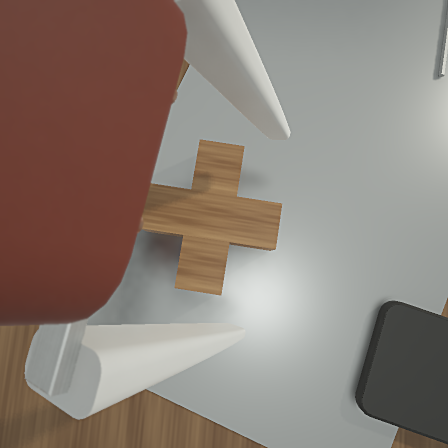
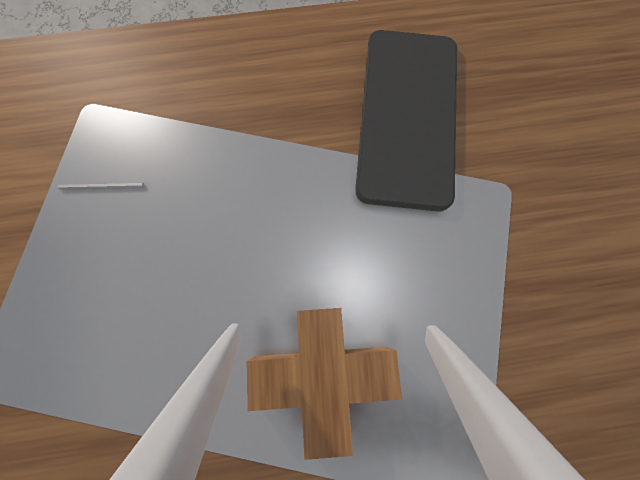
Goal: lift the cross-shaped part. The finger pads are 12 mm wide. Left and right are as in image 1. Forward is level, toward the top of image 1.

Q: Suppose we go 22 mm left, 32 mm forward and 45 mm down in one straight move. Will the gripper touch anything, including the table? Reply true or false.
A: true
